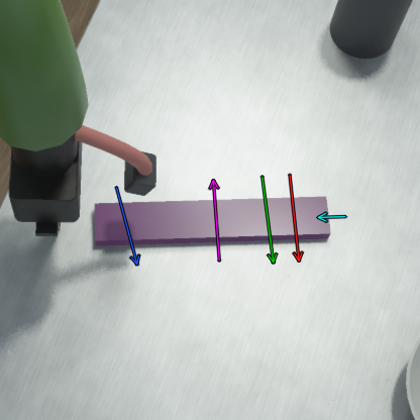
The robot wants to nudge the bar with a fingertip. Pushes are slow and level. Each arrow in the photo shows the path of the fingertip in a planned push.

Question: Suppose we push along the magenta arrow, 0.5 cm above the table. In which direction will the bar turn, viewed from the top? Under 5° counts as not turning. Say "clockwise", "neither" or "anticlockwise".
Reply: anticlockwise
